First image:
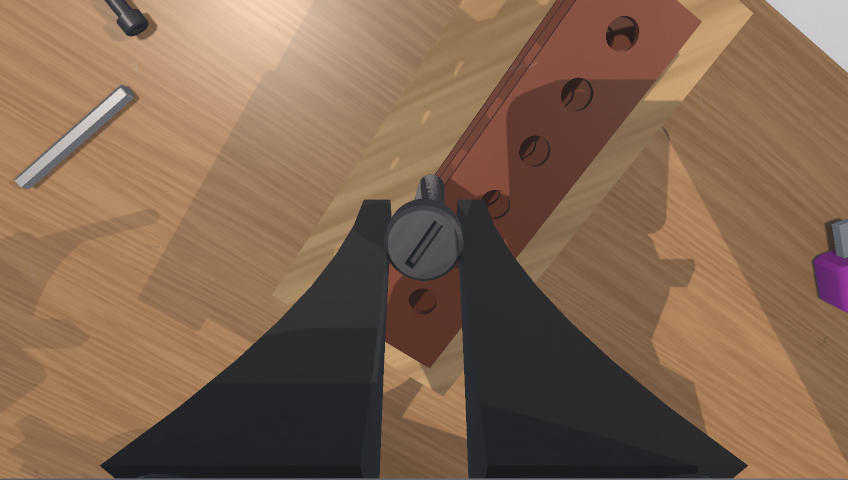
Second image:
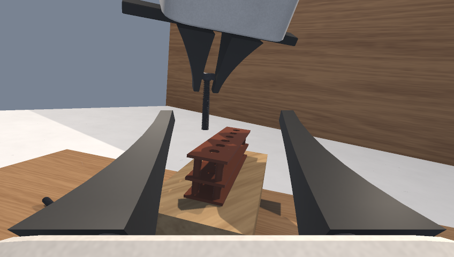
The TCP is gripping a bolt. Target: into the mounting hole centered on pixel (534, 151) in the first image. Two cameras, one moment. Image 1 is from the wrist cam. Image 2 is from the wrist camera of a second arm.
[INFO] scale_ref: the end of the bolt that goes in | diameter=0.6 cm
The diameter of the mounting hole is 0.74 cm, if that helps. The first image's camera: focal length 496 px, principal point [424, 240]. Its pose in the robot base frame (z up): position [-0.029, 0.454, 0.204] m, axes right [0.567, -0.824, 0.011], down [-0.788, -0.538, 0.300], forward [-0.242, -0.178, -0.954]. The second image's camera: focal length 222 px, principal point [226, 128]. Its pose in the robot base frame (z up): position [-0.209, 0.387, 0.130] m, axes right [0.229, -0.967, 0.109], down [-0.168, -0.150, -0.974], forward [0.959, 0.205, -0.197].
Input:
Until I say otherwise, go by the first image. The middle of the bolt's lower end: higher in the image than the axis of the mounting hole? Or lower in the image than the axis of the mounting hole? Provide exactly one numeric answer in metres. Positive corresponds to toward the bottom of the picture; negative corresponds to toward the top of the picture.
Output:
0.007

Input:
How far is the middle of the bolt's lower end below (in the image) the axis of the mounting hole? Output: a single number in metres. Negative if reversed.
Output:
0.007

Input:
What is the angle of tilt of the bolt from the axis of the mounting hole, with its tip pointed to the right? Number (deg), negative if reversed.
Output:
3

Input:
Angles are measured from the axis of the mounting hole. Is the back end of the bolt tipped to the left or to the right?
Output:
left

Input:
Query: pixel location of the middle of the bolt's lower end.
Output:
[431, 186]

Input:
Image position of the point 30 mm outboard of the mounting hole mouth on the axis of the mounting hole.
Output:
[572, 173]

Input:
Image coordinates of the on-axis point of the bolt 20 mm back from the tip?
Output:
[428, 207]

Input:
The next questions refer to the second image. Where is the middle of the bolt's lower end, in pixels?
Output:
[205, 129]

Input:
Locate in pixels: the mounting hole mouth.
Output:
[229, 136]

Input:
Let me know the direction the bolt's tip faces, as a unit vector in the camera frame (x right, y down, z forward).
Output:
[-0.06, 0.98, 0.21]

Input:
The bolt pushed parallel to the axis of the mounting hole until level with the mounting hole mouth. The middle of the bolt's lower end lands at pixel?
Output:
[204, 138]

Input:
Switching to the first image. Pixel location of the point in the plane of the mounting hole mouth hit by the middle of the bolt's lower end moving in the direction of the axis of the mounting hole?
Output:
[430, 180]

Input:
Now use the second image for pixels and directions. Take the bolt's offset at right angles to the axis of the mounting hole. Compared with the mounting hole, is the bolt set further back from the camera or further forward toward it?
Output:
Further forward

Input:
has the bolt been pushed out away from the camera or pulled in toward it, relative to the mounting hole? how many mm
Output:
pulled in toward the camera, 15 mm
